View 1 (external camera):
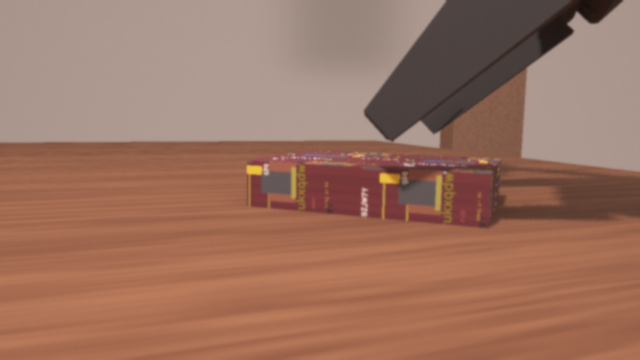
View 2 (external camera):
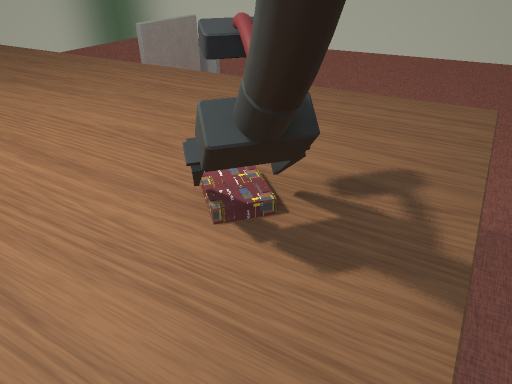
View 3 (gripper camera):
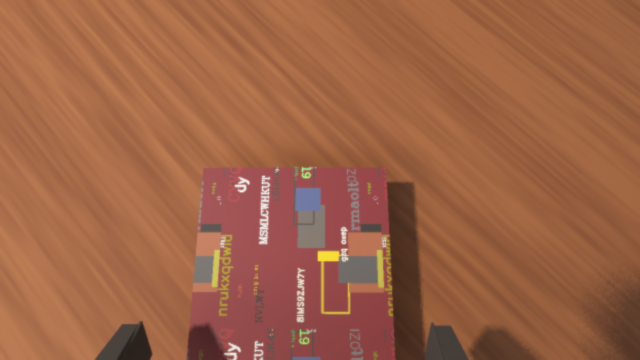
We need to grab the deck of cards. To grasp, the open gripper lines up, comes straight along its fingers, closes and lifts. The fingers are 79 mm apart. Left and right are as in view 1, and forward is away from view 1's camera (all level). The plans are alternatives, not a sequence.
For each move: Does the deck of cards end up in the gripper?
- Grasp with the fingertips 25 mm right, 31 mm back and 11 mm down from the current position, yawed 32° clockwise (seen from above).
No
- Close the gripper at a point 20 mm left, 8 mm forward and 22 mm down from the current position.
Yes
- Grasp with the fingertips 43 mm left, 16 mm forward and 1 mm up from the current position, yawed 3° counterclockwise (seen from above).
No
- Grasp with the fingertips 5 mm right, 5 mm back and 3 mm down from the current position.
No
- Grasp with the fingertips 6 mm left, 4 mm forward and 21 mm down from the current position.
Yes
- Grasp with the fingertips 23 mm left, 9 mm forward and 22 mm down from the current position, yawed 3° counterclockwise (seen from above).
Yes
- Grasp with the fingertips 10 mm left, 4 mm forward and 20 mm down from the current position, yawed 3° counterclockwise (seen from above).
Yes
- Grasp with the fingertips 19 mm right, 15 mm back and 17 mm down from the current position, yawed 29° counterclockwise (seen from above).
No
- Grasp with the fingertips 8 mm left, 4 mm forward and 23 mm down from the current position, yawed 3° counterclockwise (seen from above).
Yes
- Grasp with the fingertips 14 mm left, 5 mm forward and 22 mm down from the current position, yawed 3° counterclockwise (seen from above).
Yes
